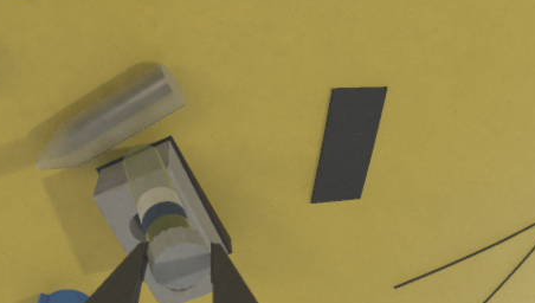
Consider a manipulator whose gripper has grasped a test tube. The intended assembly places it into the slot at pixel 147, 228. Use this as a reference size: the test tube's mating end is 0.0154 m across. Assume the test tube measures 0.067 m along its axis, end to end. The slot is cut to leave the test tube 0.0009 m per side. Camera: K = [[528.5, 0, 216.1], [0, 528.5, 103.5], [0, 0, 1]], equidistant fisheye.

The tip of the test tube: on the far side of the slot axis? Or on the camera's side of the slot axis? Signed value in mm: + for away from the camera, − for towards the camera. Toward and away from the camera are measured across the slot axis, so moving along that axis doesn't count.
-39
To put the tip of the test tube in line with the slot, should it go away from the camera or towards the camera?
Away
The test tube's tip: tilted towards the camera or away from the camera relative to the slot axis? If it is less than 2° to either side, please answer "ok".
Towards
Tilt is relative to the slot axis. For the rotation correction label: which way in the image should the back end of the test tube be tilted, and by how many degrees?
Left, 15°
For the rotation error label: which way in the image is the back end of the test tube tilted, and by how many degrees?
Right, 15°
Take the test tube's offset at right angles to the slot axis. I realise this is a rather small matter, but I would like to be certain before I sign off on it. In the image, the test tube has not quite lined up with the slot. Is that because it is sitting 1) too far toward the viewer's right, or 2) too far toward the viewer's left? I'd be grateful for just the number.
2
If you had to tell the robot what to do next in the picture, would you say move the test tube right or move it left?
I'd say move it right.
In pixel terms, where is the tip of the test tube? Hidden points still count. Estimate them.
[141, 159]
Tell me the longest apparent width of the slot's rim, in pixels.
38
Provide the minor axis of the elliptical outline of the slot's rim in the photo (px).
32
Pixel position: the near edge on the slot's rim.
[149, 212]
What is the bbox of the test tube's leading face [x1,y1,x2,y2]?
[124, 144, 157, 174]
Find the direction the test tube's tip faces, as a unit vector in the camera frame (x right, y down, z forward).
[-0.30, -0.40, 0.86]
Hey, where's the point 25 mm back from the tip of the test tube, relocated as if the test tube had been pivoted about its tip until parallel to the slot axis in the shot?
[137, 187]
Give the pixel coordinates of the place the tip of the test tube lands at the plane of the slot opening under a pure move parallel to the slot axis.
[142, 149]
